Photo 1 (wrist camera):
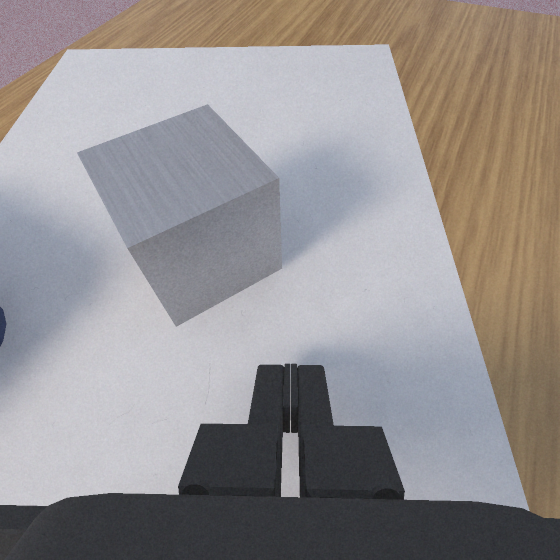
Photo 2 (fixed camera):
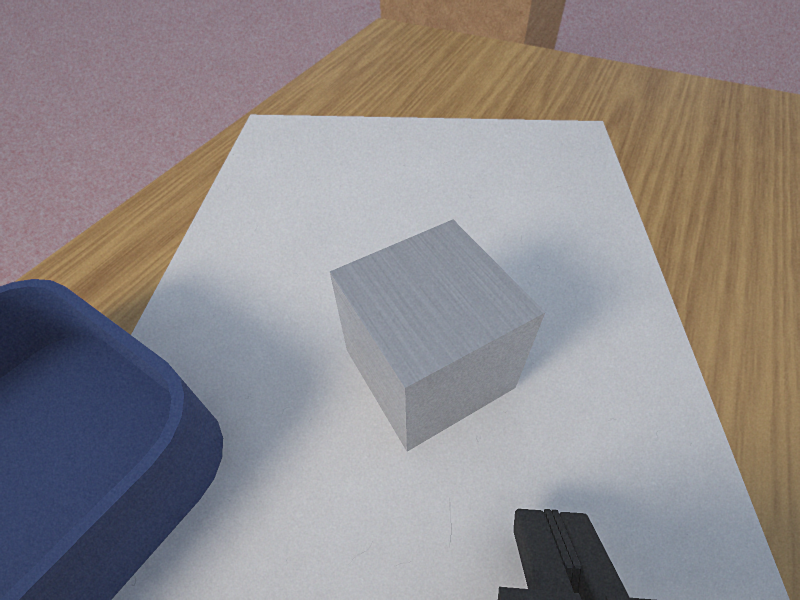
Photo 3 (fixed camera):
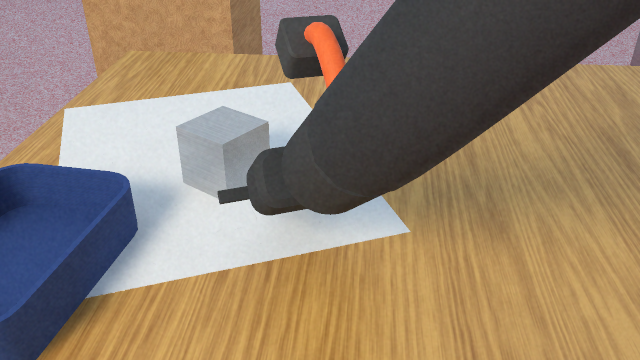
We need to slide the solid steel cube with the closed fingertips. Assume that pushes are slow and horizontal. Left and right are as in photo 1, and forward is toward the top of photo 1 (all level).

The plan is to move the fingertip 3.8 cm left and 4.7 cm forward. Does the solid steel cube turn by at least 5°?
Yes

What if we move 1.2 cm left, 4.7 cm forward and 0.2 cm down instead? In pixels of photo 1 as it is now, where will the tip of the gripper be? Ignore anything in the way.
[261, 272]

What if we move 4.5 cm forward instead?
[289, 272]
